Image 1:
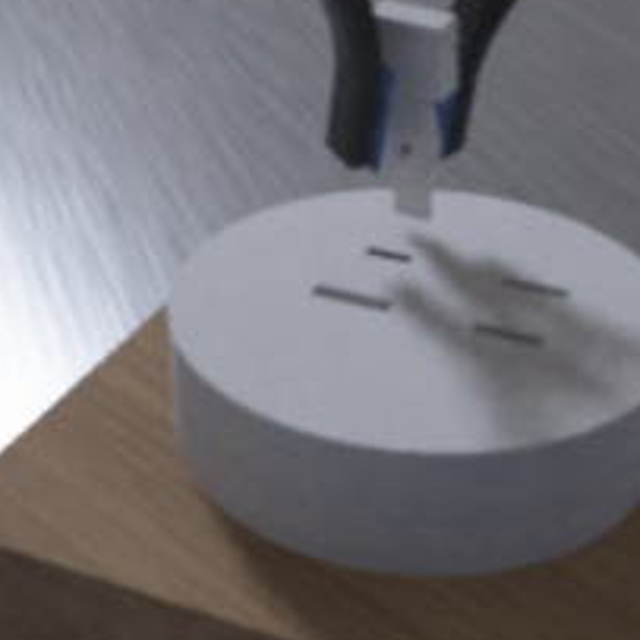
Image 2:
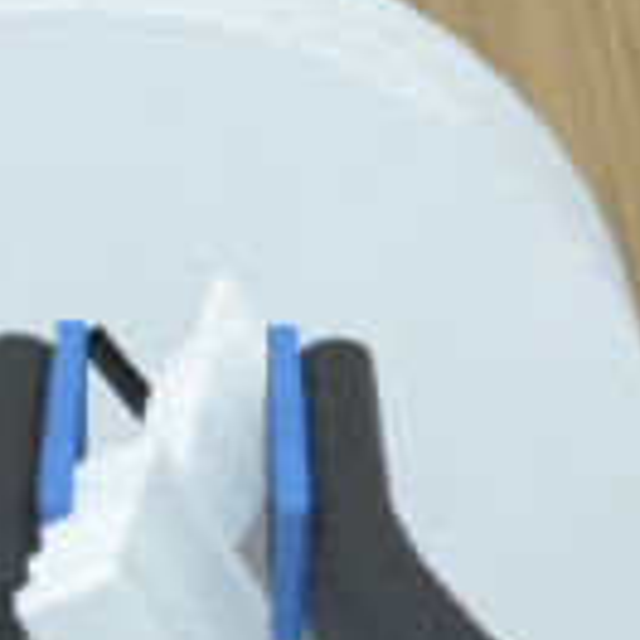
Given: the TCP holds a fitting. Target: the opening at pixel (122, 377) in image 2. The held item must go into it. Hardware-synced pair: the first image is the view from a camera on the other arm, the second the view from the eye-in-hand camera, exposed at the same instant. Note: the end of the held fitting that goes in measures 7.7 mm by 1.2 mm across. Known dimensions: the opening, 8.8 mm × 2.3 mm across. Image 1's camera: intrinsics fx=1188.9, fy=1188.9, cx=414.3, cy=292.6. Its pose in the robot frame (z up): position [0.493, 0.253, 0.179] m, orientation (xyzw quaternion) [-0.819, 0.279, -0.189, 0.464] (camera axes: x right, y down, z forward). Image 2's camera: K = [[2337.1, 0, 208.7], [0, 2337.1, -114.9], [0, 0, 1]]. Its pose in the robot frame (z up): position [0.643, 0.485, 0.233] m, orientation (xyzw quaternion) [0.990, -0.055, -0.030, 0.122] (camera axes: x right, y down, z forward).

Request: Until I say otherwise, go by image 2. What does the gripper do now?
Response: Tilt the fitting's back end 7° right and 6° towards the camera, pivoting on its tip. Twist it 7° counterclockwise, as seen from its back end. Move the fitting 8.8 mm left and 7.8 mm away from the camera. Then slide it straight in.
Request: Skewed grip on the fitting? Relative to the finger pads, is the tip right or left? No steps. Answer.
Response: Right
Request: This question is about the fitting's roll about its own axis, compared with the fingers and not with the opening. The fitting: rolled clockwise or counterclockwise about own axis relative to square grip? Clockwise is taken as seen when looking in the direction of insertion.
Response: Counterclockwise
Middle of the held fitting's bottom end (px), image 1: [413, 215]
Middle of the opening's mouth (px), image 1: [388, 255]
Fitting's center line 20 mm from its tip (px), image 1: [412, 127]
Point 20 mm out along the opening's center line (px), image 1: [393, 158]
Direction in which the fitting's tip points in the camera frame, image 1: [0.01, 0.78, 0.62]
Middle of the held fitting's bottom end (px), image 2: [249, 316]
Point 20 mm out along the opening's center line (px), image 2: [98, 510]
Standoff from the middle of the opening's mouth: 3.3 mm
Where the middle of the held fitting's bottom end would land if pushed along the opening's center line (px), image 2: [250, 297]
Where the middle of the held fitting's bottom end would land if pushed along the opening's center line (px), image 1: [412, 230]
